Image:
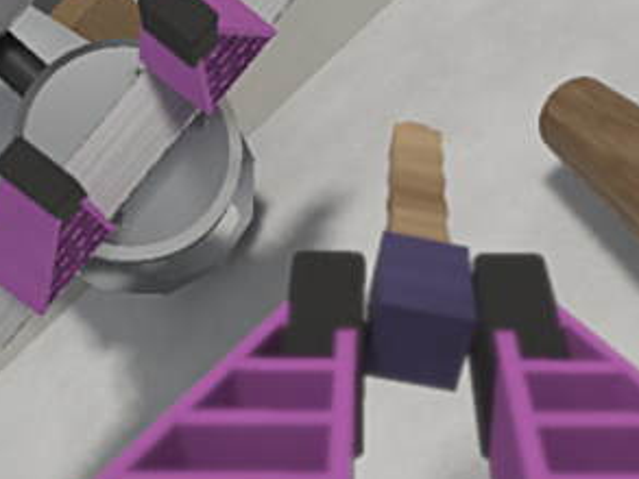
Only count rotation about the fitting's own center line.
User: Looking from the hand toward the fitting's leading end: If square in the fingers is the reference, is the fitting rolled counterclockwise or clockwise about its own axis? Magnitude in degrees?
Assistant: Clockwise, 11 deg
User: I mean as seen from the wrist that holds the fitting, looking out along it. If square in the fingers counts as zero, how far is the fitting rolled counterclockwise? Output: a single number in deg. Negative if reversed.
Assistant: -11
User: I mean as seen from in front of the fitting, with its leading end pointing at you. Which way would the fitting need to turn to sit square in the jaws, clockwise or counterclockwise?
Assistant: Clockwise
